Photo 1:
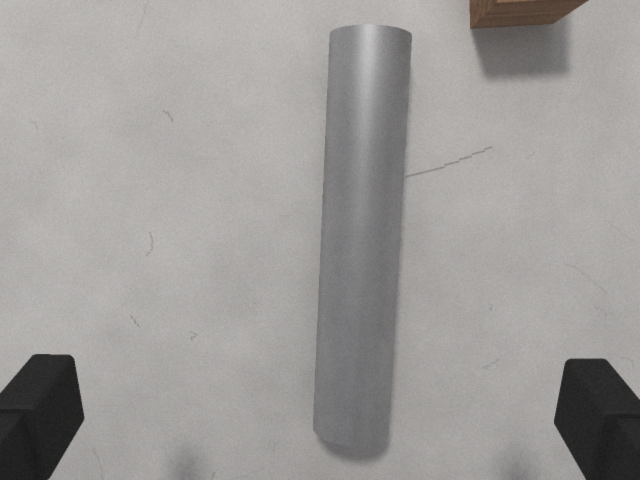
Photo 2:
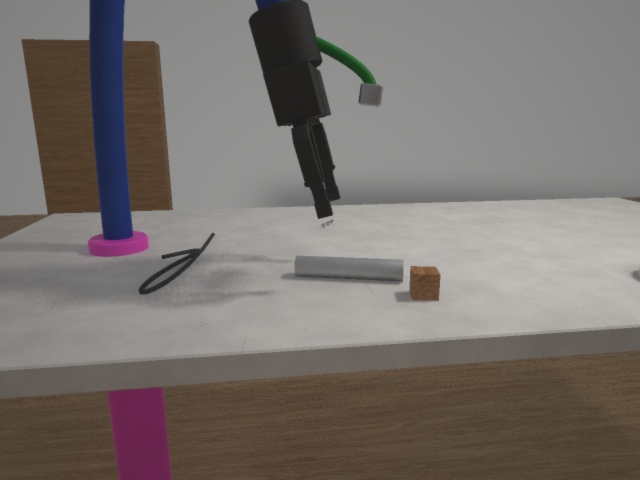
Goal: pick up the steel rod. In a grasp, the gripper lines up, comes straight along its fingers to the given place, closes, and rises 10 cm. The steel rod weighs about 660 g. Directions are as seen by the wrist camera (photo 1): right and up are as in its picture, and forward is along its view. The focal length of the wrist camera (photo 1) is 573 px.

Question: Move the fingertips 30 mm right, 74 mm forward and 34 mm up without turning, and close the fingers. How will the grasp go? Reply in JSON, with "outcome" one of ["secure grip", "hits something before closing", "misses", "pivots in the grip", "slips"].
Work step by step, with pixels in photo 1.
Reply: Open fingertips: (251, 238) and (555, 241)
Their height above the table: 14 mm
Way in: clear.
The fingers overlap it by 16 mm from their tips.
Width at the pads: 27 mm
Once gripped, the pads press on it head-on.
Weight: about 660 g
Center of mass: (360, 239)
The pads can hold that.
Answer: {"outcome": "secure grip"}
